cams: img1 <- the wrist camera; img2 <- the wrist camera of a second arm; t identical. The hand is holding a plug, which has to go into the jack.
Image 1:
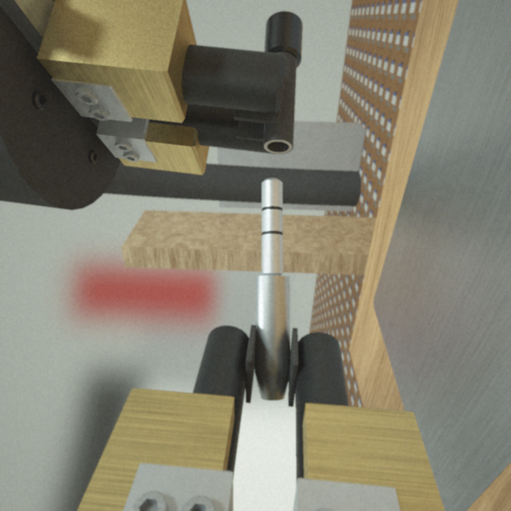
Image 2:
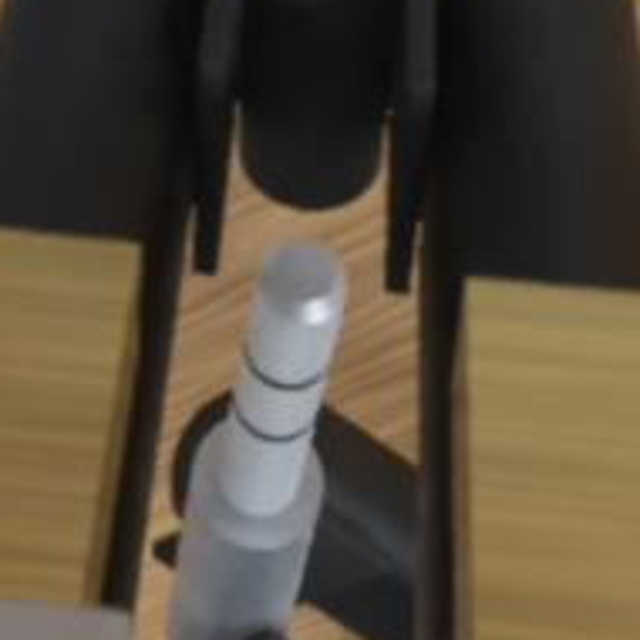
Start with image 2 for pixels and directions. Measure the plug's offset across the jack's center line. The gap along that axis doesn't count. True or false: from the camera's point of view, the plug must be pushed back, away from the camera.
True
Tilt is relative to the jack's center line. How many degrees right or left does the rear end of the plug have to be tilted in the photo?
5° right.
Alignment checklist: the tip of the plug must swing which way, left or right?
left
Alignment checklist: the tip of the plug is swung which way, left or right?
right
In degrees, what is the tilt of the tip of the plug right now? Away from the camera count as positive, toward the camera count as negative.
-3°
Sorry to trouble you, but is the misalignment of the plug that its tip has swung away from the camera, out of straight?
No
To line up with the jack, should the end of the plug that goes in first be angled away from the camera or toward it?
away
